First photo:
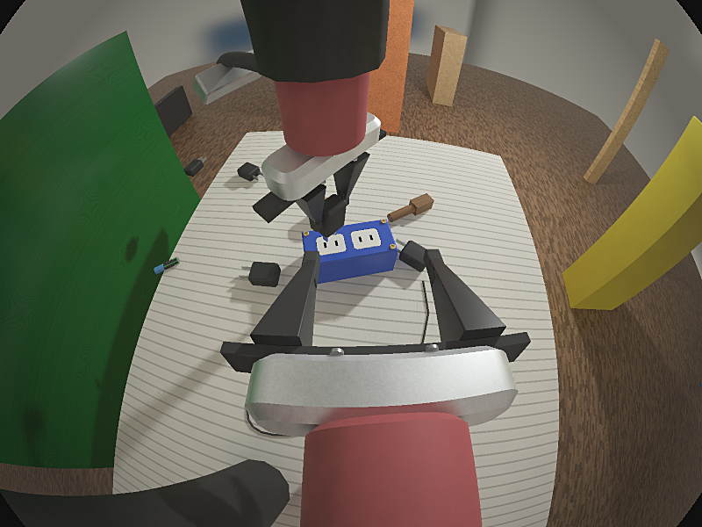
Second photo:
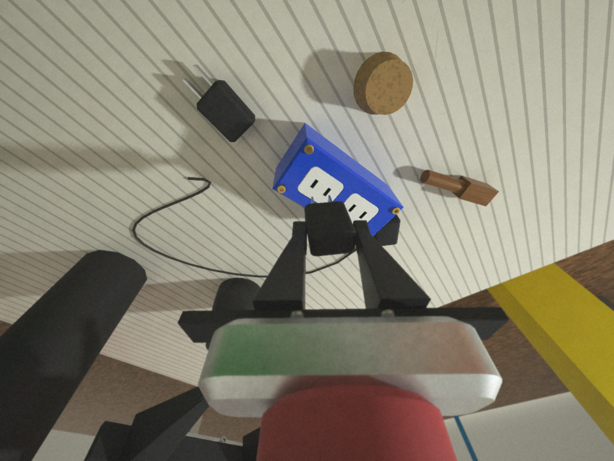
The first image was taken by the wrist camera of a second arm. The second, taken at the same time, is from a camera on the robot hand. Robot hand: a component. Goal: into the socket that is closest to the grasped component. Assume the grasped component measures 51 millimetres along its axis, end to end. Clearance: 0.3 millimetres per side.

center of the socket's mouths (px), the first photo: (330,244)
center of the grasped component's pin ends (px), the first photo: (329,236)
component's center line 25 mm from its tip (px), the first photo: (330,221)
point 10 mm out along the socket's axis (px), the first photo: (330,238)
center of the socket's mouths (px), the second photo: (320,188)
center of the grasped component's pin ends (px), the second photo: (320,199)
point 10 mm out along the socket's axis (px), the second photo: (321,194)
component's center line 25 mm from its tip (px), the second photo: (326,219)
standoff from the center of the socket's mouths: 15.9 mm
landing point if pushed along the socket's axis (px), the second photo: (318,189)
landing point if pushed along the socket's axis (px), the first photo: (330,245)

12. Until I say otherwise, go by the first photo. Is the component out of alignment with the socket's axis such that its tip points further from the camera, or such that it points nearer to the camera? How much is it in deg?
0°

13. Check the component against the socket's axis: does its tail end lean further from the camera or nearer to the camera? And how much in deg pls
0°

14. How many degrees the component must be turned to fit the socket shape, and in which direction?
37° clockwise

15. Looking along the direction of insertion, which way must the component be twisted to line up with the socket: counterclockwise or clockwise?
clockwise

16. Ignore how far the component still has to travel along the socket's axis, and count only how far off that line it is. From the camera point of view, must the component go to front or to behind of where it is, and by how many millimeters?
To behind, 1.8 mm

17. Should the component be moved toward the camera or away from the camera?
away from the camera

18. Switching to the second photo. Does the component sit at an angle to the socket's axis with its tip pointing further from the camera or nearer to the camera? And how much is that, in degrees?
4° nearer

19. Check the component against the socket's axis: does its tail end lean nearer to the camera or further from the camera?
further
